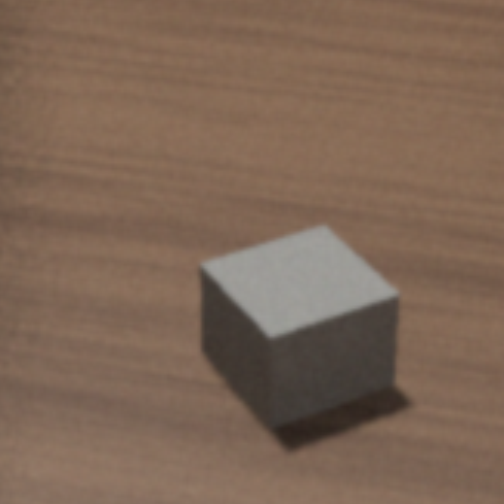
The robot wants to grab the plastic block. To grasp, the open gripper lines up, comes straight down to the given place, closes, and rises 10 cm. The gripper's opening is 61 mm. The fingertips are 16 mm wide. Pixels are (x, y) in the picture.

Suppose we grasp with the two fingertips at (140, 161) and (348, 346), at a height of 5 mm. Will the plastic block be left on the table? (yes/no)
yes
